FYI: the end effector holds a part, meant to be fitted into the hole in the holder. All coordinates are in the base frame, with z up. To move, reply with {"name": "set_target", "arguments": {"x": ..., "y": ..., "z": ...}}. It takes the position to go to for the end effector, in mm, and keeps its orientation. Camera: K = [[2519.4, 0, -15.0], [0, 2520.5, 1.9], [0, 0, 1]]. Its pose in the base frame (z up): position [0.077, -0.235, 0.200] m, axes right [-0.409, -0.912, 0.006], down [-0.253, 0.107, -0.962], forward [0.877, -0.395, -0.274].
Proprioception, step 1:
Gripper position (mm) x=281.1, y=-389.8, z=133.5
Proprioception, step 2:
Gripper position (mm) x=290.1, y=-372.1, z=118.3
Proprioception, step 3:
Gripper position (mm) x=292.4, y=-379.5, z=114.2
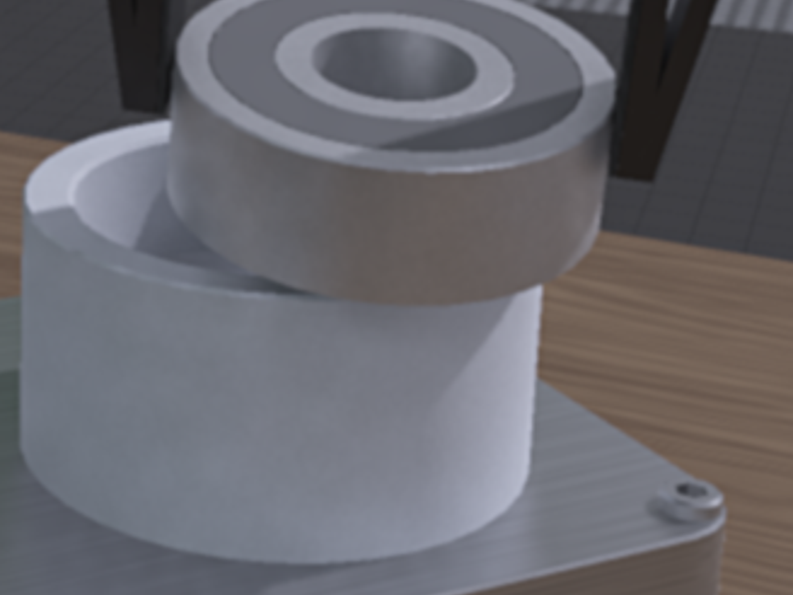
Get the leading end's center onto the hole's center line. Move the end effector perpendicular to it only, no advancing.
{"name": "set_target", "arguments": {"x": 306.6, "y": -375.6, "z": 114.2}}

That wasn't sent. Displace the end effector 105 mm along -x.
{"name": "set_target", "arguments": {"x": 187.4, "y": -379.5, "z": 114.2}}

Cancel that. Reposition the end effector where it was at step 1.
{"name": "set_target", "arguments": {"x": 281.1, "y": -389.8, "z": 133.5}}
